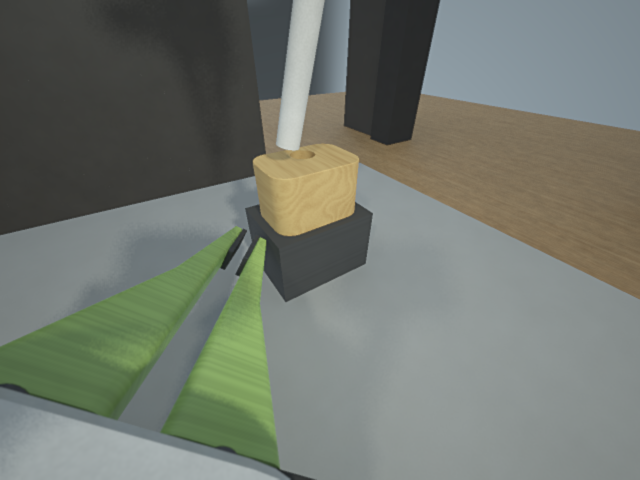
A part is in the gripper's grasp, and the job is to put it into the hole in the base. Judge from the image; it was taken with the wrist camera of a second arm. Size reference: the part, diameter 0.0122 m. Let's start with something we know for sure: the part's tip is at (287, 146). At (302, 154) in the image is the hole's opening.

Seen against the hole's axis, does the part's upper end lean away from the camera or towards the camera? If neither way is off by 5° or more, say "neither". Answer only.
neither

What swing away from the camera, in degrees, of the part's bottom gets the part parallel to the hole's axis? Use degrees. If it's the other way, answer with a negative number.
1.1

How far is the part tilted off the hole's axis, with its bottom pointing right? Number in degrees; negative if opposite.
-12.6

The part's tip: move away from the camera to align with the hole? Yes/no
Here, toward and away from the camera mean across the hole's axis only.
yes

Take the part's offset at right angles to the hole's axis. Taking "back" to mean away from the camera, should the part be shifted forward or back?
back
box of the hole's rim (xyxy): [290, 150, 315, 159]
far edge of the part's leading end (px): (287, 142)
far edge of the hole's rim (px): (302, 150)
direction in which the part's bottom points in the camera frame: [-0.21, 0.79, 0.57]
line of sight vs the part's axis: 73.8°
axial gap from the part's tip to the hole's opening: 10.2 mm
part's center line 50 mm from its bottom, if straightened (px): (278, 20)
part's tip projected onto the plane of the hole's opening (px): (289, 165)
